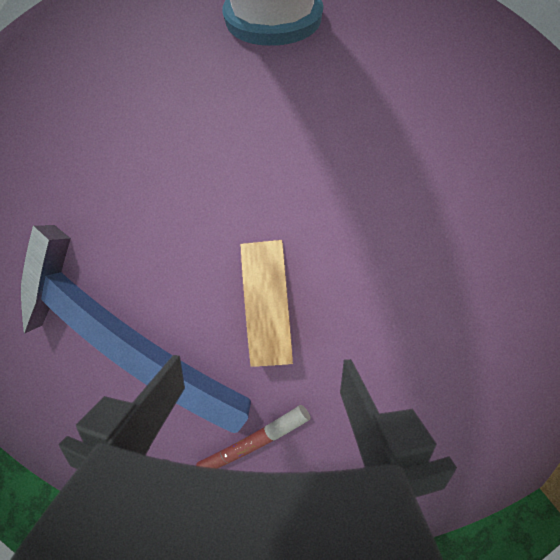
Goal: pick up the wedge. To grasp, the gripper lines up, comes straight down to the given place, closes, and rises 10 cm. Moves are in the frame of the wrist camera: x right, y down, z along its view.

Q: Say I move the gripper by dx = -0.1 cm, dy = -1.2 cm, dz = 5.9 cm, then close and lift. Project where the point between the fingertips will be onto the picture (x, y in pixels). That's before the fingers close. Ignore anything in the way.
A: [265, 328]

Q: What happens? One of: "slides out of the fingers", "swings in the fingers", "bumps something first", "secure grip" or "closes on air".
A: closes on air

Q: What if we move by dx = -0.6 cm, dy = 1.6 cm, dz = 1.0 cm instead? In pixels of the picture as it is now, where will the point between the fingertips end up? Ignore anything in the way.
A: [250, 398]

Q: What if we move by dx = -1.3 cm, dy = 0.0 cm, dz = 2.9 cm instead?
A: [241, 358]
